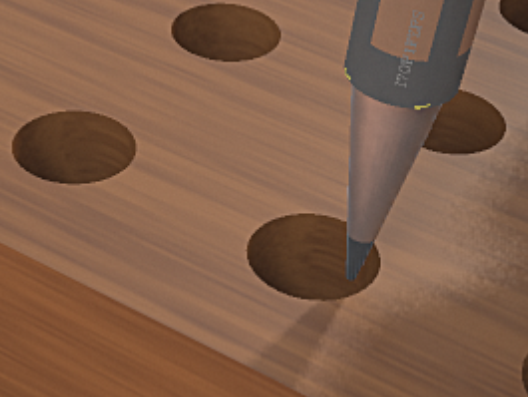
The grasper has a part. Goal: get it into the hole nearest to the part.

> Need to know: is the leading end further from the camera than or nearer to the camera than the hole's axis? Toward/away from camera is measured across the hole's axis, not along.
nearer
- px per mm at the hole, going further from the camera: 5.1
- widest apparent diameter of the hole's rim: 134 px
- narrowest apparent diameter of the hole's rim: 86 px
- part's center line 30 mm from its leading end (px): (407, 52)
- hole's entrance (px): (313, 255)
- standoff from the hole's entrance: 0.2 mm
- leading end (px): (350, 277)

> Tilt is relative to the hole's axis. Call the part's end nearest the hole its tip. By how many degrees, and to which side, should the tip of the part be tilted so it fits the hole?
2.6° to the right

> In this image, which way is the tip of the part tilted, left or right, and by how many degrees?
Left, 2.6 degrees
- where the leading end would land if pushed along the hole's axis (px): (350, 278)

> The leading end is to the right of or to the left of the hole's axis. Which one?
right

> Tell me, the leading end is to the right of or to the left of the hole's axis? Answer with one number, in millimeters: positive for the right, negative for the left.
5.0

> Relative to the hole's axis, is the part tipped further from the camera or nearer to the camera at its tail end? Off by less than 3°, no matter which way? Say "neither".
neither

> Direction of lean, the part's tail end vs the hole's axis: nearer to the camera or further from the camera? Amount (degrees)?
nearer, 0.3°
